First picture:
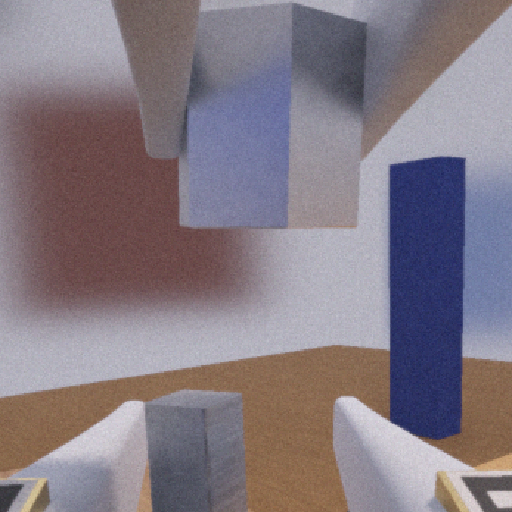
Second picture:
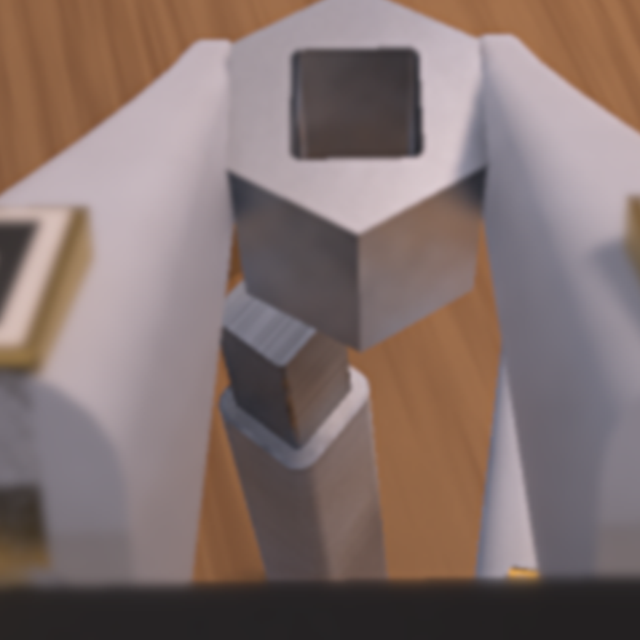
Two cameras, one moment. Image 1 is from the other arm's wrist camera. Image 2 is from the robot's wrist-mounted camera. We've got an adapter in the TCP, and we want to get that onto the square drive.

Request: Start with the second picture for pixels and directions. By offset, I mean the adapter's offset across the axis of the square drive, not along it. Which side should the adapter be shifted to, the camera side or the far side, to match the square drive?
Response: The far side, 8.0 mm.
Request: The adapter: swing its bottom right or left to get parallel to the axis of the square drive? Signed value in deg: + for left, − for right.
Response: -2
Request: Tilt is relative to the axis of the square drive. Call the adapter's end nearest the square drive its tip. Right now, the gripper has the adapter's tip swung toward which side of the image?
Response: Left
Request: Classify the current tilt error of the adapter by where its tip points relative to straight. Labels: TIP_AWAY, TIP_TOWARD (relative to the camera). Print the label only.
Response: TIP_AWAY
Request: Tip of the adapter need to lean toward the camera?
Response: Yes
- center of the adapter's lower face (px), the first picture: (264, 226)
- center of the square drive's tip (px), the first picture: (193, 398)
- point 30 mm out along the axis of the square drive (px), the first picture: (182, 218)
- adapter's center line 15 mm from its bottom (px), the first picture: (265, 125)
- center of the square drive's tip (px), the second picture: (276, 306)
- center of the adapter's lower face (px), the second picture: (358, 234)
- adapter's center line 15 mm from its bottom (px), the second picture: (357, 168)
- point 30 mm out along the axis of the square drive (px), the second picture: (252, 180)
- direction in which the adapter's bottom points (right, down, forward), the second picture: [0.01, 0.58, 0.81]
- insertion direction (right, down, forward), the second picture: [0.06, 0.64, 0.77]
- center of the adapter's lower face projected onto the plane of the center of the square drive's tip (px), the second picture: (369, 348)
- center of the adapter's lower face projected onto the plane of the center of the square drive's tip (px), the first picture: (271, 399)
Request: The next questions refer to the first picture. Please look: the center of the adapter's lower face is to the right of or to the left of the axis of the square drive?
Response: right
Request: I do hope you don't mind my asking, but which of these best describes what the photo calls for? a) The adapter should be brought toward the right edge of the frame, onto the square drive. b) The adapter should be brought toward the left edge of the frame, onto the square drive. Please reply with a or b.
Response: b
